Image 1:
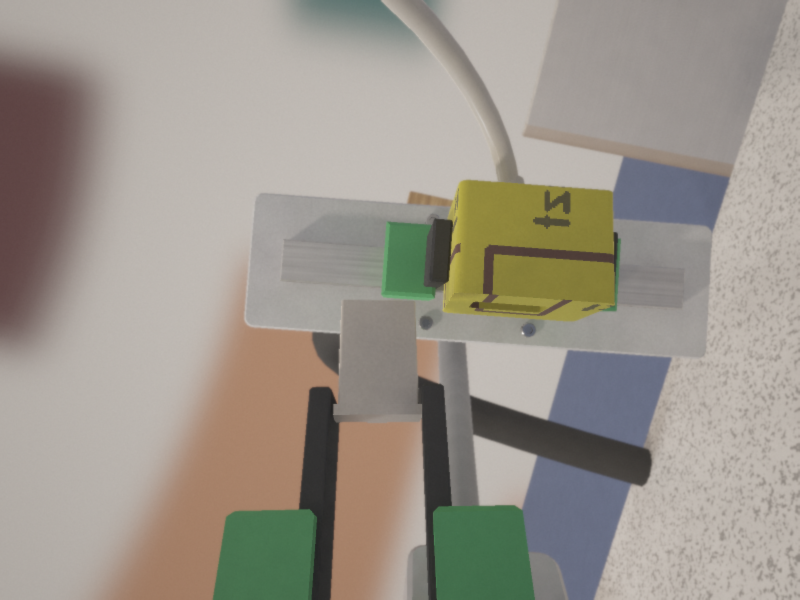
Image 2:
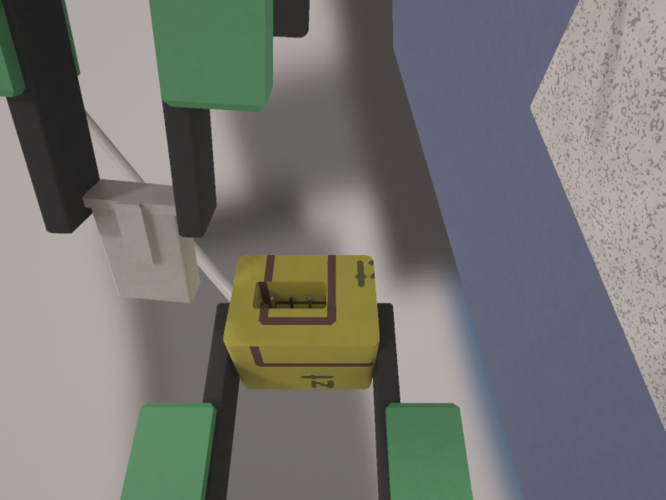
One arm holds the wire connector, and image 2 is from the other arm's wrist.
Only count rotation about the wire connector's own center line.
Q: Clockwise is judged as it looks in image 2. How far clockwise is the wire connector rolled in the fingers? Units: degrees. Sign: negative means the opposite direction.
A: 6

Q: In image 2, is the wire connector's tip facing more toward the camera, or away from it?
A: away

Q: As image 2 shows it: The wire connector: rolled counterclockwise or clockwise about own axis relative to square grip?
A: clockwise
